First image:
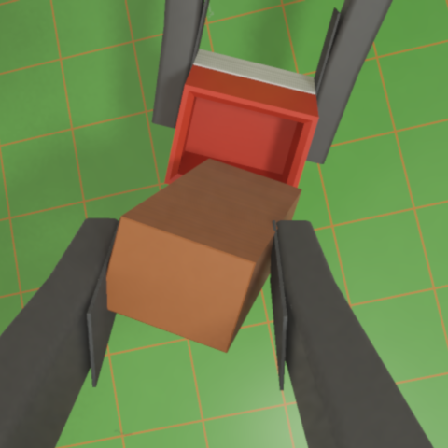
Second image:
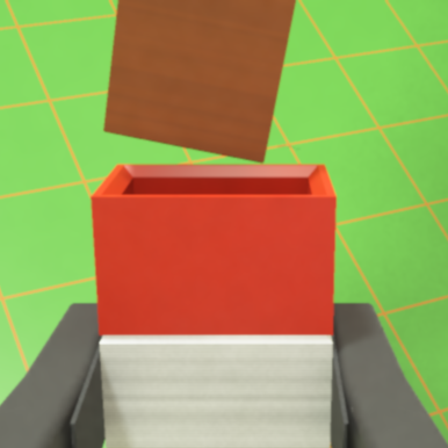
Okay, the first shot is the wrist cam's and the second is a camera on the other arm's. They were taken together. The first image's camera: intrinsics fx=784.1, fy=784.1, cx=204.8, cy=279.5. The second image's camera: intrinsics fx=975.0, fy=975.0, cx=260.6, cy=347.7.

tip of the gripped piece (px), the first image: (245, 206)
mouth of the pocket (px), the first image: (239, 151)
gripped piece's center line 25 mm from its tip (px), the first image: (226, 227)
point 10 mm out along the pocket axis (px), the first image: (237, 164)
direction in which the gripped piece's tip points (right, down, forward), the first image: [0.23, -0.29, 0.93]
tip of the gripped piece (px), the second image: (190, 131)
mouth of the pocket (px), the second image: (217, 179)
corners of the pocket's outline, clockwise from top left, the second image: (132, 167), (308, 167), (314, 192), (114, 192)
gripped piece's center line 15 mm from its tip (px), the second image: (204, 42)
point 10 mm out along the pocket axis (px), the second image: (216, 114)
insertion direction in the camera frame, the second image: [0.00, 0.94, 0.35]
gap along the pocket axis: 6 mm
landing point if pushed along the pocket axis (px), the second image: (190, 165)
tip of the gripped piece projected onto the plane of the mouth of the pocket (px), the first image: (246, 197)

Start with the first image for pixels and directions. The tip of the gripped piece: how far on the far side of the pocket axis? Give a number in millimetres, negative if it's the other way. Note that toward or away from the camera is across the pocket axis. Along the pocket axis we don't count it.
13

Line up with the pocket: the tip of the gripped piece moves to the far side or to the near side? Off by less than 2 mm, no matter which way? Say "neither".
near side

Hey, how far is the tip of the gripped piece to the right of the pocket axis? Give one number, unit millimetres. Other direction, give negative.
3

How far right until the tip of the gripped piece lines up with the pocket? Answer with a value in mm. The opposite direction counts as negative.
-3

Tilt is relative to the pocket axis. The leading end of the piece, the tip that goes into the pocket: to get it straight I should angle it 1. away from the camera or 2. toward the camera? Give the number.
2

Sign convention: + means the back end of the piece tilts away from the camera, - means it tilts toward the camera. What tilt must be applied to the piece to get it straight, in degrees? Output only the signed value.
+11

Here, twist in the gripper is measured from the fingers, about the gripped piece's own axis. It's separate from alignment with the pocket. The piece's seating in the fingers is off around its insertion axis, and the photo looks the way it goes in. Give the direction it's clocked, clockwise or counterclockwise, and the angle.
clockwise, 16°

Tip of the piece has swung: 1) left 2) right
2

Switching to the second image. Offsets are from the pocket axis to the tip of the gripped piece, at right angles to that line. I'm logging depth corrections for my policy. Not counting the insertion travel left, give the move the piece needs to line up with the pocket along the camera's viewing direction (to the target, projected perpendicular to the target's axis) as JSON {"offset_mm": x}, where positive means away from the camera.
{"offset_mm": -13}

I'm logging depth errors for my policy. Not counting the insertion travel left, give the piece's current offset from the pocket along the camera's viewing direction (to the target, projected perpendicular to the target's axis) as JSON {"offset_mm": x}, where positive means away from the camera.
{"offset_mm": 13}

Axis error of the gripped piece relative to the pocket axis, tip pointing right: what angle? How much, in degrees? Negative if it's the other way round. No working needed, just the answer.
-10

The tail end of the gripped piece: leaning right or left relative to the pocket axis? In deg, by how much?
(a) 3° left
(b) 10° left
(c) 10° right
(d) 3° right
c
